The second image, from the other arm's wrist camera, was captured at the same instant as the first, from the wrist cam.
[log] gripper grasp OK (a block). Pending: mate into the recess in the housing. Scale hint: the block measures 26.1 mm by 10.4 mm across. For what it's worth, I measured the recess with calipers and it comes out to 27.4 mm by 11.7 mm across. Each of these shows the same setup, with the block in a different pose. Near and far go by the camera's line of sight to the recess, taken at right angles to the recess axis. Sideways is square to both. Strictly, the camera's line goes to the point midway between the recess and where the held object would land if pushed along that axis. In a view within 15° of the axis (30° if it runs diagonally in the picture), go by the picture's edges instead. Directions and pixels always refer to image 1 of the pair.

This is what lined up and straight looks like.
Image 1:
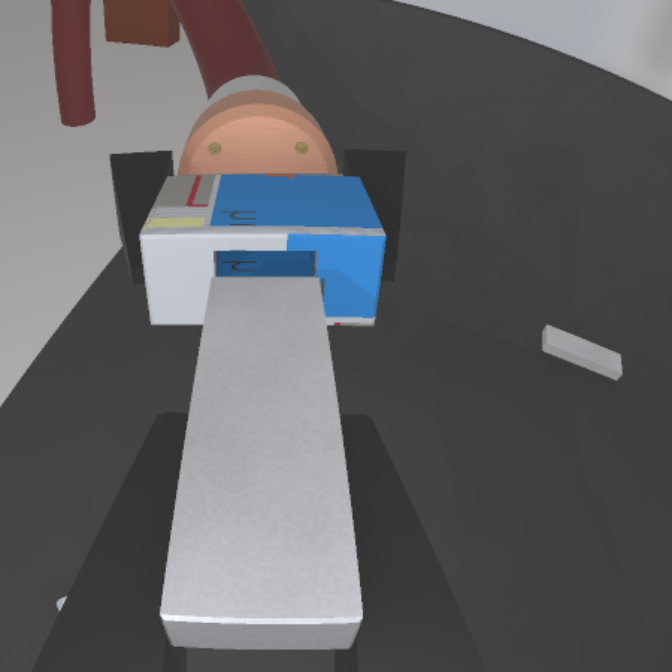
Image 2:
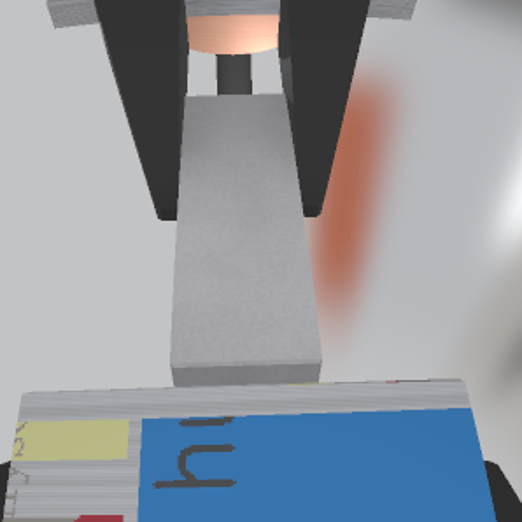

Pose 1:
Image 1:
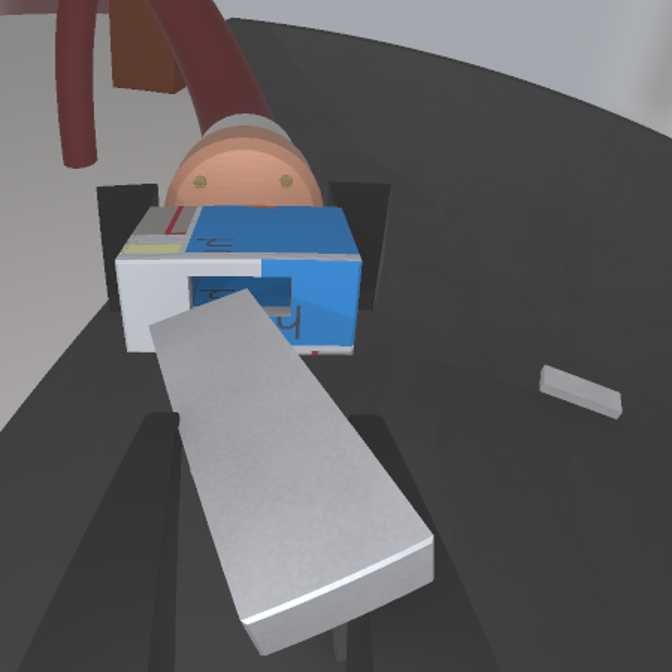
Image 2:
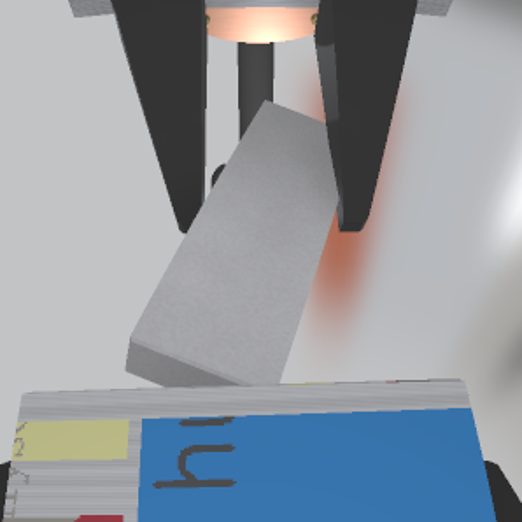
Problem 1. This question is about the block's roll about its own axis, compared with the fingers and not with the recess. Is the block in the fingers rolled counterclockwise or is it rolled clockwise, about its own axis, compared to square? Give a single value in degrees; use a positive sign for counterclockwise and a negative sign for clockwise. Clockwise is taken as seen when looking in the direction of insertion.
15
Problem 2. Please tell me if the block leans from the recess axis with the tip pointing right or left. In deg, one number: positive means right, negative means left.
-17
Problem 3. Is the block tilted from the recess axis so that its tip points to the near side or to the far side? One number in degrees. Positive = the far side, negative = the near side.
7
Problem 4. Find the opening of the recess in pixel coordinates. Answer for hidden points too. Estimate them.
[240, 296]

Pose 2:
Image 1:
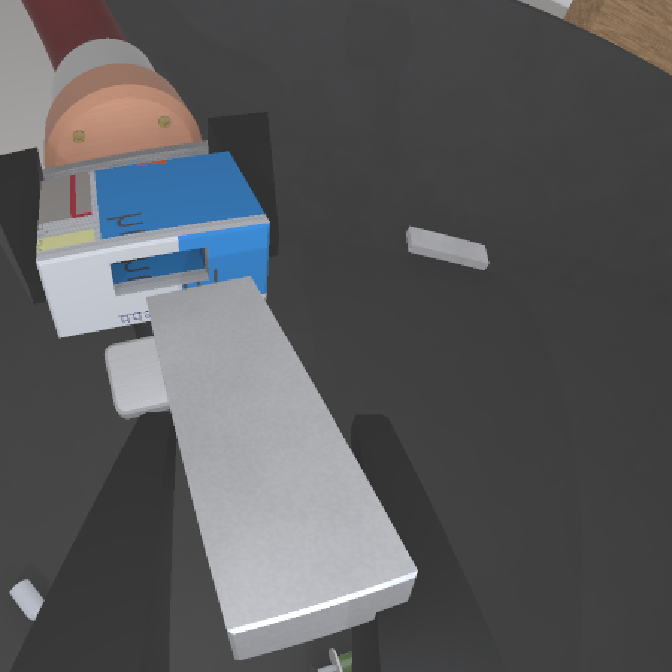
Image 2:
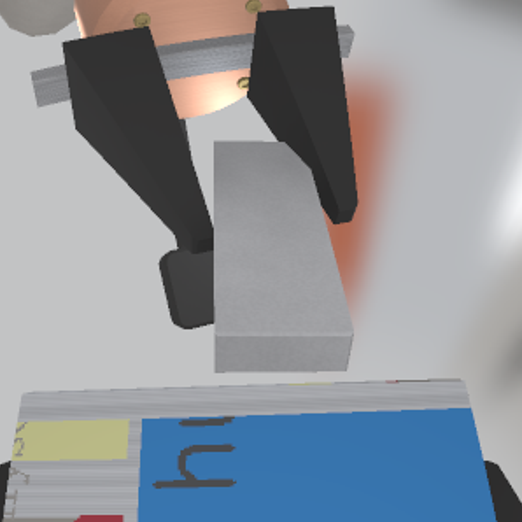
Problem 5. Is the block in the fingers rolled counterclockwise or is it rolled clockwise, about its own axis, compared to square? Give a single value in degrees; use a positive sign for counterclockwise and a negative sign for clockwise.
4
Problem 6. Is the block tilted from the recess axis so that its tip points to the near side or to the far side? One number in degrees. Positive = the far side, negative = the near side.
11
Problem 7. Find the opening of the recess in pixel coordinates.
[160, 271]

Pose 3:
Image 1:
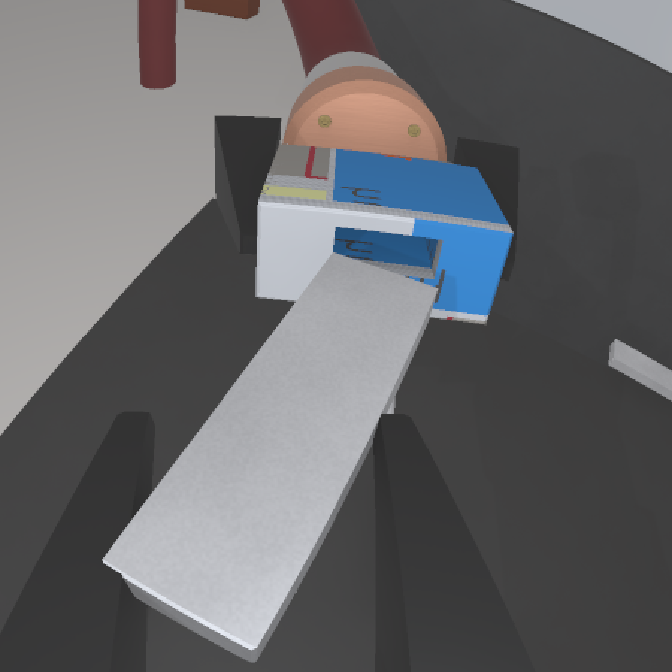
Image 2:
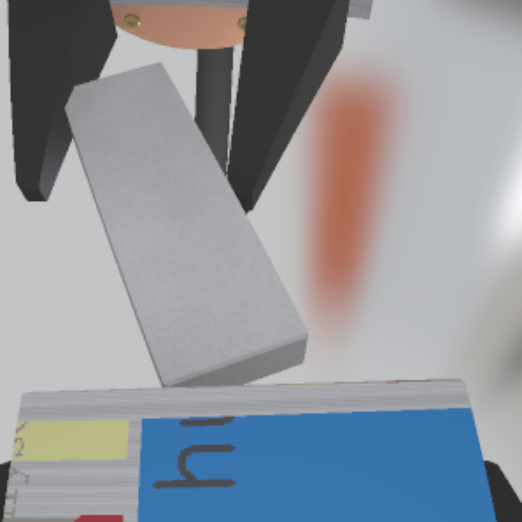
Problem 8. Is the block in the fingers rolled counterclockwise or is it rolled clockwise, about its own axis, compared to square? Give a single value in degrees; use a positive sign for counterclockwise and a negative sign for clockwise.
-1
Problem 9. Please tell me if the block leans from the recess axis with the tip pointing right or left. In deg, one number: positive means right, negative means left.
21
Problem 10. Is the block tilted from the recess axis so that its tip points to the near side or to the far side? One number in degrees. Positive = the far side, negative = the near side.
-2
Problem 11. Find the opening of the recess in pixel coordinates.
[386, 253]

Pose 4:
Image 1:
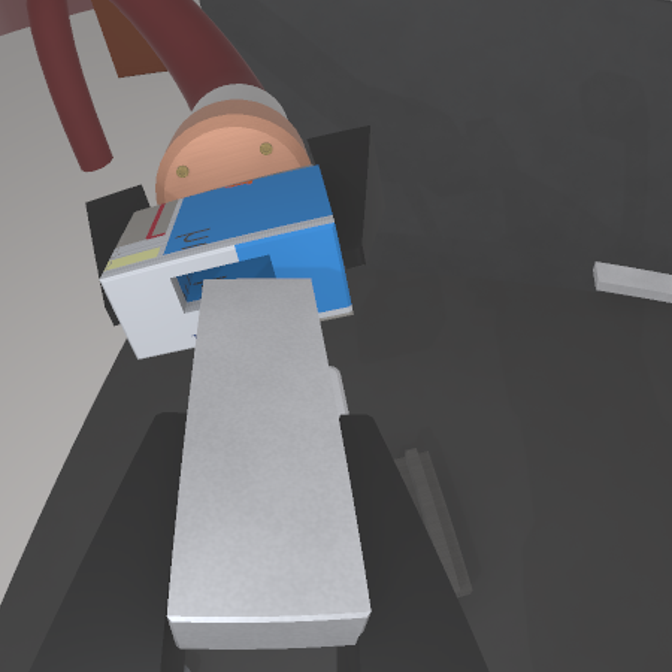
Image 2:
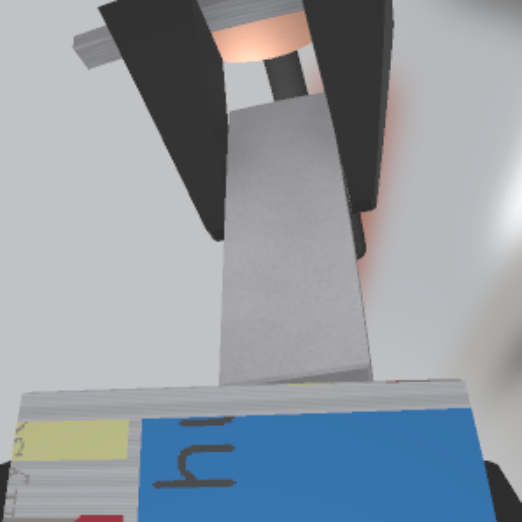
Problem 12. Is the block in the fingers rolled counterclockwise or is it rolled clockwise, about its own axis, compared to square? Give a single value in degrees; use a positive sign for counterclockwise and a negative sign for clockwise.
0
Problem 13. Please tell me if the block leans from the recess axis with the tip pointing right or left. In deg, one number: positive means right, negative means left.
-2
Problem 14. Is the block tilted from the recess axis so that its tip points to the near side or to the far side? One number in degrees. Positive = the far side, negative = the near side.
1
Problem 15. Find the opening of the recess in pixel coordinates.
[225, 284]

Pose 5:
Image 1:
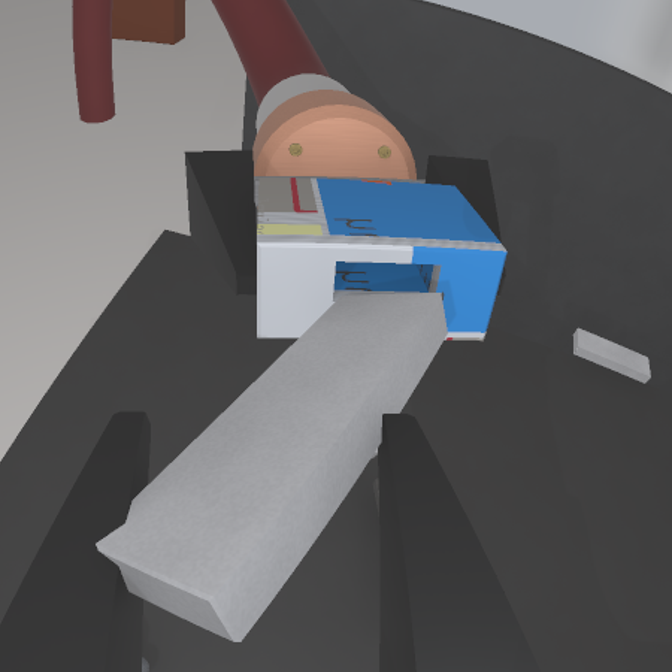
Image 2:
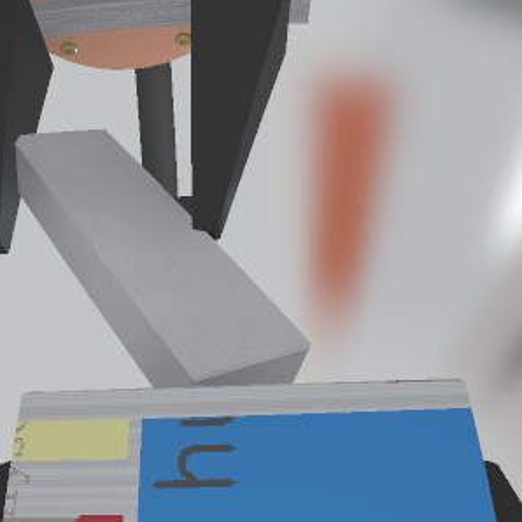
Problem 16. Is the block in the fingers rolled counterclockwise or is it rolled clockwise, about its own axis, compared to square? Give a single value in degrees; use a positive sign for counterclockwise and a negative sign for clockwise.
21
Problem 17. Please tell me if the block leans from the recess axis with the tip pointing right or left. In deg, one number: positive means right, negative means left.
29
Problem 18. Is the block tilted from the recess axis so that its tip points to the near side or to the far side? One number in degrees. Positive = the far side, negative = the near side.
15
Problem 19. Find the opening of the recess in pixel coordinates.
[387, 283]
